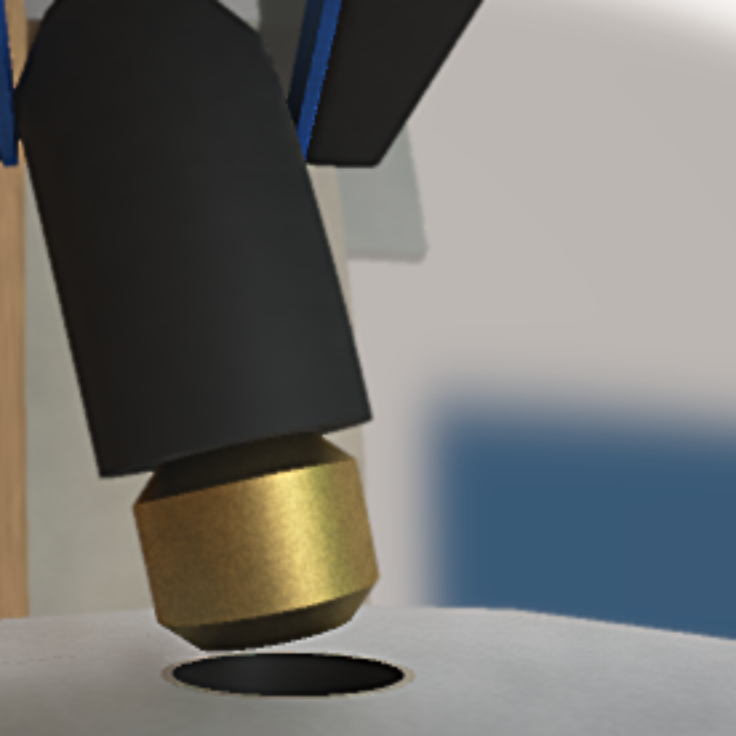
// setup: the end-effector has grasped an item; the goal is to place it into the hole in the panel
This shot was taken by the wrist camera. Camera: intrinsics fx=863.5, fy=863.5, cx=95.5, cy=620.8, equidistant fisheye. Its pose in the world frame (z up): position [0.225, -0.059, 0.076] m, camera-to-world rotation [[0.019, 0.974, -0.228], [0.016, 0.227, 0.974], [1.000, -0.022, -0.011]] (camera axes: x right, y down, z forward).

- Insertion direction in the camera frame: [0.02, 0.99, 0.12]
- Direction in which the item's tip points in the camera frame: [0.22, 0.97, 0.11]

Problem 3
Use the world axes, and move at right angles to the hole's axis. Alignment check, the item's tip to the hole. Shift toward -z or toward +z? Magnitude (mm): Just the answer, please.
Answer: +z, 0.9 mm
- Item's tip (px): [274, 630]

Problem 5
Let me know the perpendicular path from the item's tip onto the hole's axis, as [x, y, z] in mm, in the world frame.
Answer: [0.2, -0.5, 0.9]
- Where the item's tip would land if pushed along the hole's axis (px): [274, 671]

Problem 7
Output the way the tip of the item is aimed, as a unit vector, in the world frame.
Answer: [0.92, 0.33, 0.20]
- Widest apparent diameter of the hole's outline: 233 px
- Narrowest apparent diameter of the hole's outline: 44 px
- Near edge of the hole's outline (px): [288, 697]
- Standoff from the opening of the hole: 3.1 mm

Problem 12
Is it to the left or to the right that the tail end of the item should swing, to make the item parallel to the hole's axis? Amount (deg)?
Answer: Right, 11 degrees

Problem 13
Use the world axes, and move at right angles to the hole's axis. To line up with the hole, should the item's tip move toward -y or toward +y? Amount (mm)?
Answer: -y, 0.5 mm
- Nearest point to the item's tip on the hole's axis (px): [288, 631]
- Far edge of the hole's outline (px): [287, 653]
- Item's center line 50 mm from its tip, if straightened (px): [247, 23]
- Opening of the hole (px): [288, 672]
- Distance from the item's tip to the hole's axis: 1.1 mm
